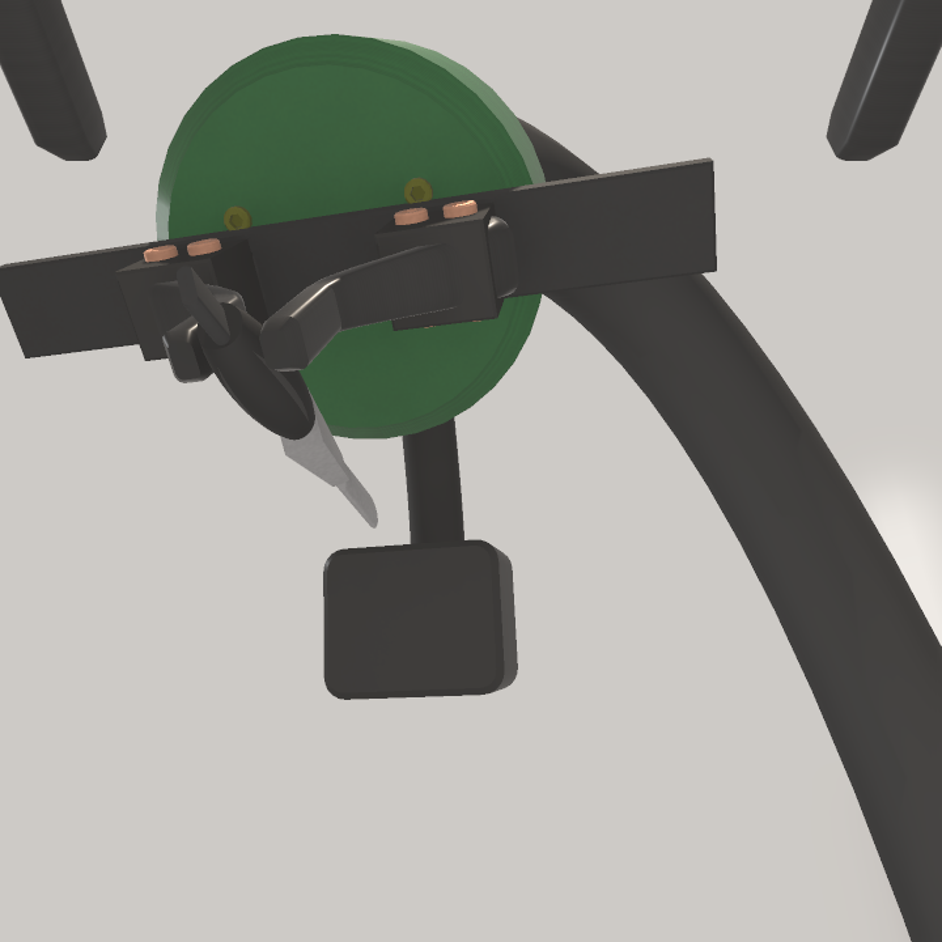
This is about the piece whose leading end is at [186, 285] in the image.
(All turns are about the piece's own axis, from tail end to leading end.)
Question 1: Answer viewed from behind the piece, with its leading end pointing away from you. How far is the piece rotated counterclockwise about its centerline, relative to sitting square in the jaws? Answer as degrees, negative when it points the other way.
-19
